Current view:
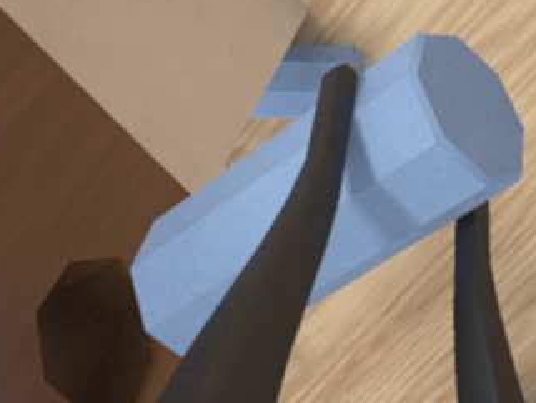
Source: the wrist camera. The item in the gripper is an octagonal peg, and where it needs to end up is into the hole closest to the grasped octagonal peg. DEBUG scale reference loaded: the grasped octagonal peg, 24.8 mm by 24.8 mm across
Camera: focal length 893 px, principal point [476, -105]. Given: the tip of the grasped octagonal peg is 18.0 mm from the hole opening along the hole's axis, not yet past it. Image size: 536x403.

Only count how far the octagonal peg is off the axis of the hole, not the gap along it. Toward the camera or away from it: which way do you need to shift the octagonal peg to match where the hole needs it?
Toward

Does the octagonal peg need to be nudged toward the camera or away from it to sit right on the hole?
Toward it

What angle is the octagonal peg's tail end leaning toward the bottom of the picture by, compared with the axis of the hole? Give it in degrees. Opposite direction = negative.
-4

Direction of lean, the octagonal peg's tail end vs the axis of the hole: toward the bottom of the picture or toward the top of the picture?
Up

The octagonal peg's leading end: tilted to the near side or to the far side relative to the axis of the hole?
Far side

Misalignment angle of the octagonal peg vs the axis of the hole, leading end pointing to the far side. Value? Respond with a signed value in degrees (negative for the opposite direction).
+2

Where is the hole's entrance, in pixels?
[106, 332]

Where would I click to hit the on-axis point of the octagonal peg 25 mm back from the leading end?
[288, 224]

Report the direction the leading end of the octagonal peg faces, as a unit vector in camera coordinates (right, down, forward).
[-0.74, 0.57, 0.35]

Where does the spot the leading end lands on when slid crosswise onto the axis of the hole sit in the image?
[175, 296]

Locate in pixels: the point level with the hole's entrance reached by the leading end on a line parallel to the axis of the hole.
[125, 323]

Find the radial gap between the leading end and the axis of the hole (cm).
0.5 cm
